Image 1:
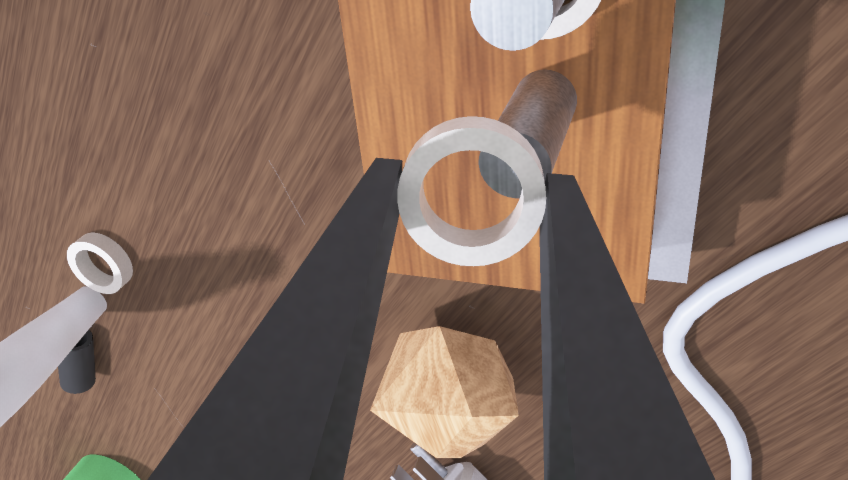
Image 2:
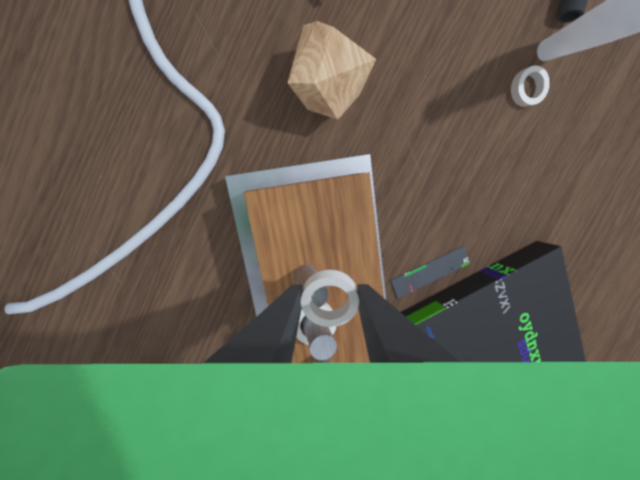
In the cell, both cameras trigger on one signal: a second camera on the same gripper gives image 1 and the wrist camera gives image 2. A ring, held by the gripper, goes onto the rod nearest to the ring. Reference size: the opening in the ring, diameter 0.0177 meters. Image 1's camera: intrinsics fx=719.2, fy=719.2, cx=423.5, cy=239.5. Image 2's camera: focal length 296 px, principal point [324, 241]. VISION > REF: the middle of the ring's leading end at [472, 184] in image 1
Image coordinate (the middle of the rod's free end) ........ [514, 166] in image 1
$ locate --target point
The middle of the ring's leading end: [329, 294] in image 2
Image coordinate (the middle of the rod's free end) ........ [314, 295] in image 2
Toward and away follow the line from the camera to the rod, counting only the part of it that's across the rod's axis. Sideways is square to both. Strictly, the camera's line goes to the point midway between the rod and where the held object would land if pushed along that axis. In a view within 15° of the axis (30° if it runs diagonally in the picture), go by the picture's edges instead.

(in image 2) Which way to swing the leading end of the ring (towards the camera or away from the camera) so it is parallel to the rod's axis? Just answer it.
away

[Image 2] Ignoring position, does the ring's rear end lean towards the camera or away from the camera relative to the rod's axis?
away

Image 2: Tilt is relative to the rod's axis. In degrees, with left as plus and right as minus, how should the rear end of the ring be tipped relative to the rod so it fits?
-15°

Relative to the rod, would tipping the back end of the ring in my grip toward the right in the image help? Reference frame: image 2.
Yes
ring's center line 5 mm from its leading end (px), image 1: [471, 195]
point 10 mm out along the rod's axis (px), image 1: [502, 192]
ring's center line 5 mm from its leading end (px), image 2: [329, 300]
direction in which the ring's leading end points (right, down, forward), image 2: [0.01, -0.37, 0.93]
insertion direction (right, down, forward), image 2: [-0.20, -0.20, 0.96]
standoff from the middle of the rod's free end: 5.5 mm
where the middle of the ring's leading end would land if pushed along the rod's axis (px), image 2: [327, 290]
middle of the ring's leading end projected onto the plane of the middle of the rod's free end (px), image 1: [480, 170]

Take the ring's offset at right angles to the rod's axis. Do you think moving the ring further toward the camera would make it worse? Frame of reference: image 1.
No

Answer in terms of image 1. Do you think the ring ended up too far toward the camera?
No

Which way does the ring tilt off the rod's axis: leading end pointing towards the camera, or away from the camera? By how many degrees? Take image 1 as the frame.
13° away

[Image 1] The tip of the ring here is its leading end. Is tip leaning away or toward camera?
away
